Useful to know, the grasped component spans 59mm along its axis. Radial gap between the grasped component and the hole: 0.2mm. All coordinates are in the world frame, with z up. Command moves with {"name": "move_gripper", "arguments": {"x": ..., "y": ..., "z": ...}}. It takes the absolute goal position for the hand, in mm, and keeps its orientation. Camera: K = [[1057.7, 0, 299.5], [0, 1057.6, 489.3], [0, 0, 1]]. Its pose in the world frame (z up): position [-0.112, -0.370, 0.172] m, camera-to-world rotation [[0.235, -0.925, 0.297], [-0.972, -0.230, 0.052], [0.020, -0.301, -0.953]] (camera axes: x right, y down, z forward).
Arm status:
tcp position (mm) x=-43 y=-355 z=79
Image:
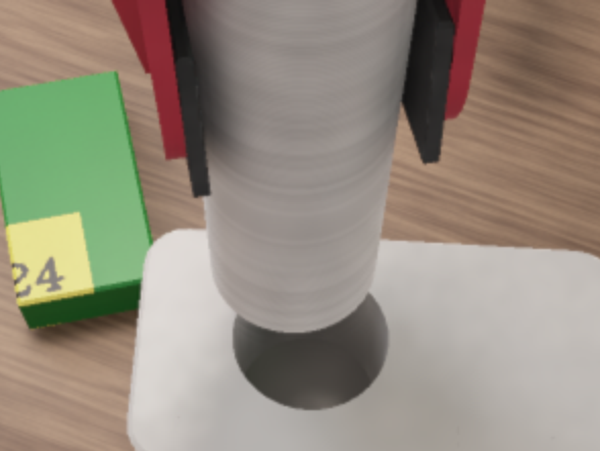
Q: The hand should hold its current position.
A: {"name": "move_gripper", "arguments": {"x": -43, "y": -355, "z": 79}}
